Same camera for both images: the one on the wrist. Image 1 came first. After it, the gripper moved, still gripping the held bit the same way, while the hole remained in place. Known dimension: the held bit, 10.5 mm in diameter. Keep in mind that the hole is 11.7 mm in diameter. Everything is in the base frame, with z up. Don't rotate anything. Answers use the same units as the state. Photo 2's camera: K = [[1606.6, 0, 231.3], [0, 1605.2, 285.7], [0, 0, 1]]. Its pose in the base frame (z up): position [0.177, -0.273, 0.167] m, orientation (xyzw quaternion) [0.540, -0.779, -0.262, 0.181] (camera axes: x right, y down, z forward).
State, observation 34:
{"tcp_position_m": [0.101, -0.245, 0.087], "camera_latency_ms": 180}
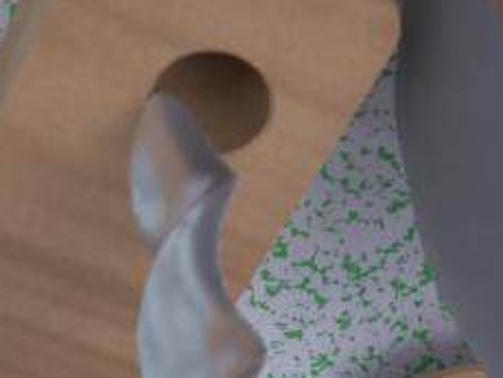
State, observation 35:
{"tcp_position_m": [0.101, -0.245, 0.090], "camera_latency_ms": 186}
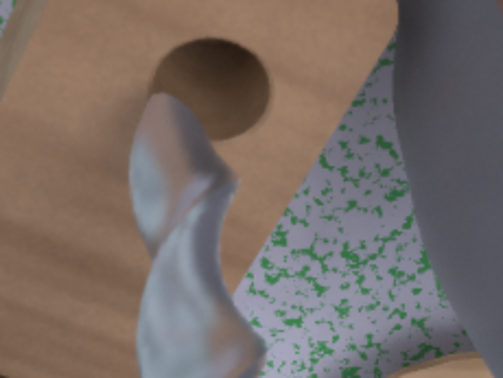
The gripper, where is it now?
[0.101, -0.245, 0.090]
